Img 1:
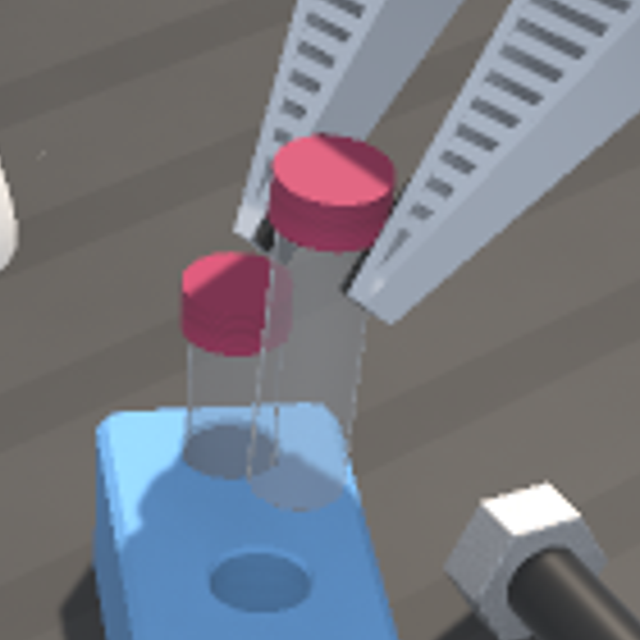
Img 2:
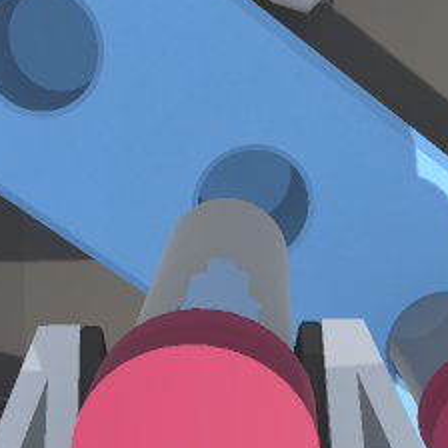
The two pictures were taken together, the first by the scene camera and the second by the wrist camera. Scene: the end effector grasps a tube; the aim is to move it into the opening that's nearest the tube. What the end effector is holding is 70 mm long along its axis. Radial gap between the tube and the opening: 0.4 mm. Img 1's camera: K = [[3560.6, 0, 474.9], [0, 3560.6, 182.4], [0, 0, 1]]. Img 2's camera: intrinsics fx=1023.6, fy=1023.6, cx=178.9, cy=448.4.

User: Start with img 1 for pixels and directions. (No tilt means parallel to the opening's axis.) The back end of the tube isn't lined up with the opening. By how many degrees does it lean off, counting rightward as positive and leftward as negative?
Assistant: +3°
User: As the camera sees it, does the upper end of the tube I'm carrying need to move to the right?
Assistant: No
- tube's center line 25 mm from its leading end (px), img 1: (308, 376)
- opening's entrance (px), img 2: (253, 207)
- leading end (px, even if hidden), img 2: (226, 257)
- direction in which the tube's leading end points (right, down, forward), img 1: [-0.13, 0.82, 0.56]
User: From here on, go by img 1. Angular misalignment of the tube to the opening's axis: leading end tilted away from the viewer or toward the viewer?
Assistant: away
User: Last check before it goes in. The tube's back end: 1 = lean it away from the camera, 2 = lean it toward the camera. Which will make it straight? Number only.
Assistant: 1
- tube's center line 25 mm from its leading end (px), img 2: (218, 307)
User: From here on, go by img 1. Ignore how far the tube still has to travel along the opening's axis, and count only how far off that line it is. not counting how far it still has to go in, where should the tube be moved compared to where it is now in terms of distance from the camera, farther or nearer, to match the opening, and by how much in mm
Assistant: farther, 2 mm
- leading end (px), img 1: (295, 483)
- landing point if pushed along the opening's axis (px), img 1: (289, 587)
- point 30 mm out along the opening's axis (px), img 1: (266, 448)
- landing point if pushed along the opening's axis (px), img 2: (220, 221)
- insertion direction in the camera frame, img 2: [0.00, -0.43, 0.90]
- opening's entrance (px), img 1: (260, 579)
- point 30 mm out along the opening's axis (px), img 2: (267, 252)
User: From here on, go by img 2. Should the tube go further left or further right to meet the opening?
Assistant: right
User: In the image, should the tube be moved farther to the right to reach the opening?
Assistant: Yes
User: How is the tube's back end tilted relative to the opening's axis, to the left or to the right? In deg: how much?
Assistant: left, 5°
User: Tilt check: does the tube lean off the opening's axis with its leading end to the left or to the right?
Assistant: right
